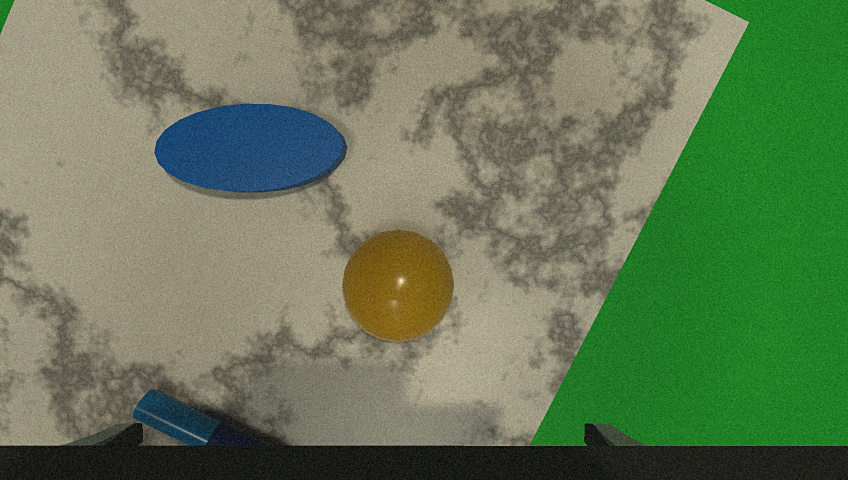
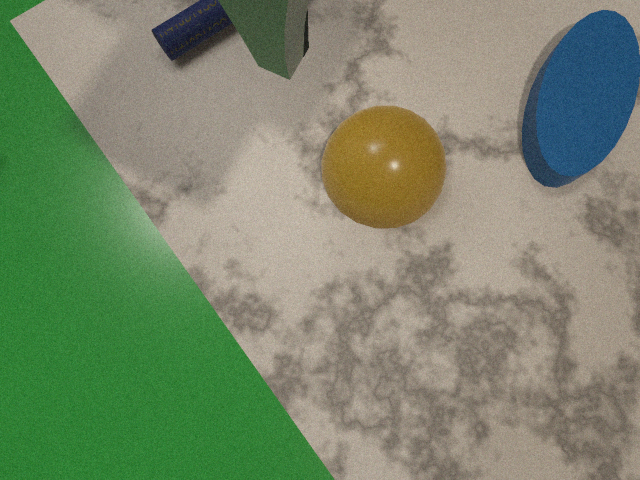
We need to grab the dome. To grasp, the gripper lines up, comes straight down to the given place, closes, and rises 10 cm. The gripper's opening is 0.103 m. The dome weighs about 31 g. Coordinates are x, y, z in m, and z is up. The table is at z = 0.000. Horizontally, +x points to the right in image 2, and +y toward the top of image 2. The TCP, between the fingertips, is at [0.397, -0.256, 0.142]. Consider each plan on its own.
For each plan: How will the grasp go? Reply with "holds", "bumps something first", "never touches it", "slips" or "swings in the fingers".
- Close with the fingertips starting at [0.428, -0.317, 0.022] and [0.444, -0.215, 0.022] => never touches it
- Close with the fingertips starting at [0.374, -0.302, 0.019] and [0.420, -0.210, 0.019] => slips
